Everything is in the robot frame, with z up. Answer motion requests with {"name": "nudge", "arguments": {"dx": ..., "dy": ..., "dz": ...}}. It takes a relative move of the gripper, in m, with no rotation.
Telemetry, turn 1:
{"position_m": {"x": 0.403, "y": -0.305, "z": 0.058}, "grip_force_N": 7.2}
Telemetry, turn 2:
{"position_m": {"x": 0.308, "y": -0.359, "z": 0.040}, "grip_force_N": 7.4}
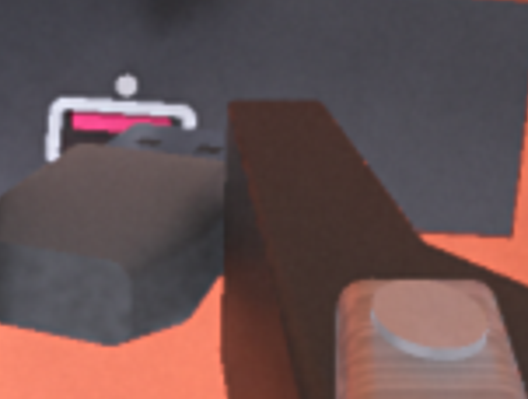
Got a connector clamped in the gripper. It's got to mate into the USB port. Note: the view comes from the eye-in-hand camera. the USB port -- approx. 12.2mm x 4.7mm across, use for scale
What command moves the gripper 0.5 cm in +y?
{"name": "nudge", "arguments": {"dx": 0.000, "dy": 0.005, "dz": 0.000}}

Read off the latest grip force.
7.4 N
